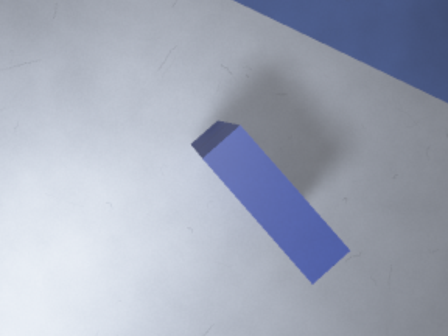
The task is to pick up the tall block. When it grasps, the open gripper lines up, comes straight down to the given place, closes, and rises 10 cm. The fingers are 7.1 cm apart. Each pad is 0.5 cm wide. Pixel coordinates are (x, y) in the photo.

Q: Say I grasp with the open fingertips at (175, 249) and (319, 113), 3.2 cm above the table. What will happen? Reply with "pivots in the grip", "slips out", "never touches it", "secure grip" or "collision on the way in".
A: secure grip
